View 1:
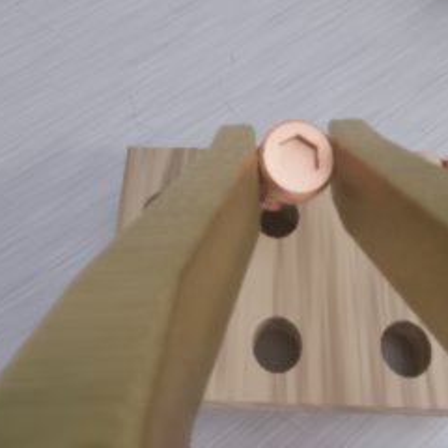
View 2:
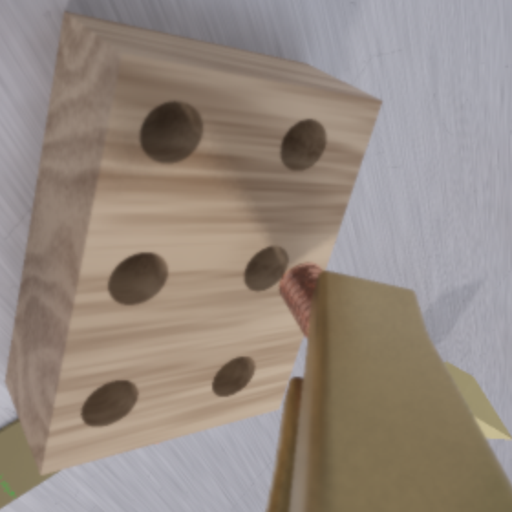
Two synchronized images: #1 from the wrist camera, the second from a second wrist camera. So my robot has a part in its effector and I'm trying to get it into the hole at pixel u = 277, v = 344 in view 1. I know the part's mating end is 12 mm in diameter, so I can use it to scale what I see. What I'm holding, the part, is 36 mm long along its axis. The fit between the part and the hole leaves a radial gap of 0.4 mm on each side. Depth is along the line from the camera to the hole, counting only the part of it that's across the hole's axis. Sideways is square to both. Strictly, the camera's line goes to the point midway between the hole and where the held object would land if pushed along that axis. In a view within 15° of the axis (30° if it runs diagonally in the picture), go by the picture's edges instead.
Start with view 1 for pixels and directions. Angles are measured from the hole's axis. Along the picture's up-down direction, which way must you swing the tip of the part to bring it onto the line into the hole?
Downward
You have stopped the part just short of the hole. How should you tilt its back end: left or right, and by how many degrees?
Left, 9°
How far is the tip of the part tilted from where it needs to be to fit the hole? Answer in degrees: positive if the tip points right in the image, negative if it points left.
-9°
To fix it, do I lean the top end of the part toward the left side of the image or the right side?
Left side
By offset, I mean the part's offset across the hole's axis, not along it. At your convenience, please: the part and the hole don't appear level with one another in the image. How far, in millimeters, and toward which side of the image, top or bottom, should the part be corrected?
Toward the bottom, 37.3 mm
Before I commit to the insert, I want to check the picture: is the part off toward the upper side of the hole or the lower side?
It's off toward the upper side in the picture.
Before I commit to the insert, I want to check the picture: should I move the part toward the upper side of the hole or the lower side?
Move it toward the lower side in the picture.
